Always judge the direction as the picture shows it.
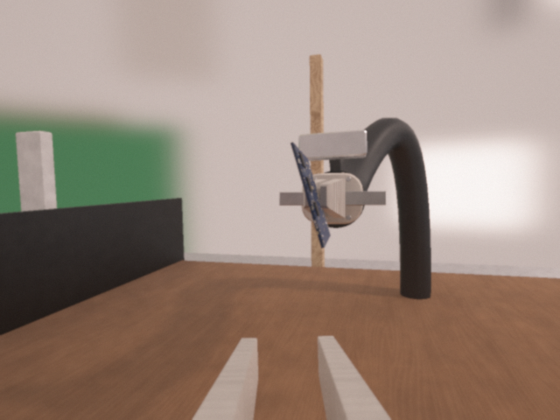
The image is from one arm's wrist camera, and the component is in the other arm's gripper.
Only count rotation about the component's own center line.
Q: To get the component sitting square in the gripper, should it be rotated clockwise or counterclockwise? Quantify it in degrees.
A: 16° clockwise
